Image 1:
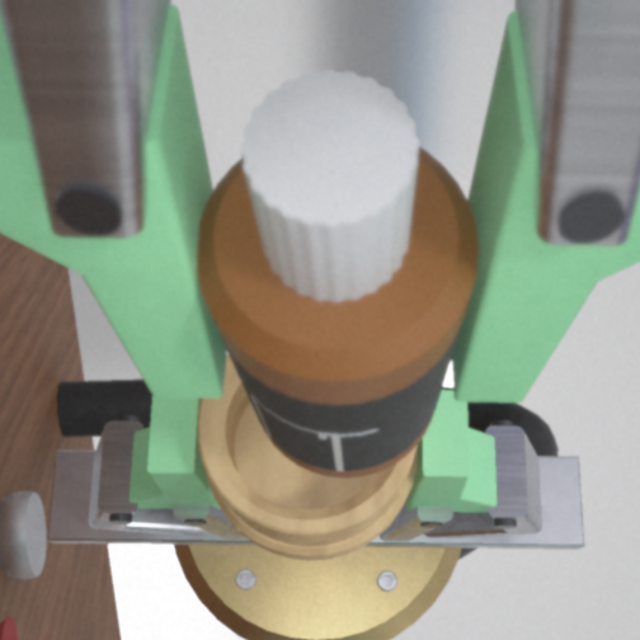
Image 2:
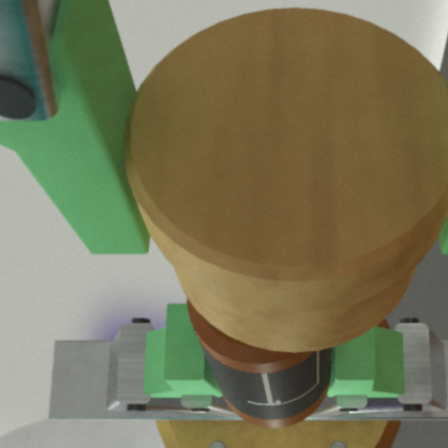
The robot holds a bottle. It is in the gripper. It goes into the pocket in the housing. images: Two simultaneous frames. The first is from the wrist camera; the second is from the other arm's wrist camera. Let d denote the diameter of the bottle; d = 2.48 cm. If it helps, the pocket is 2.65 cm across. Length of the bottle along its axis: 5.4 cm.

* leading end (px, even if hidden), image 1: [345, 393]
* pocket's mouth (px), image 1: [308, 423]
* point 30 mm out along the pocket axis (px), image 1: [299, 353]
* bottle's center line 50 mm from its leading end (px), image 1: [332, 181]
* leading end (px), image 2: [259, 288]
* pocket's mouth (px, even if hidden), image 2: [294, 239]
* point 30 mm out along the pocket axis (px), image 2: [294, 325]
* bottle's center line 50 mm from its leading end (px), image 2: [277, 387]
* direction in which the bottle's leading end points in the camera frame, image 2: [-0.03, -0.43, -0.90]
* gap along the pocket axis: 0.0154 m
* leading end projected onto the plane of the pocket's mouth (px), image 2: [254, 239]
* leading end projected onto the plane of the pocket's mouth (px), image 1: [344, 424]

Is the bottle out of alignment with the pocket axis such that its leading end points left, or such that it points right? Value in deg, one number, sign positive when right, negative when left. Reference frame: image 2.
-1.9

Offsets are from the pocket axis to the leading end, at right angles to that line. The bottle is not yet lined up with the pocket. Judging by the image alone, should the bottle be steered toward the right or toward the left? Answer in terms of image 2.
Toward the right

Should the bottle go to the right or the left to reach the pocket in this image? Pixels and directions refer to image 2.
The right
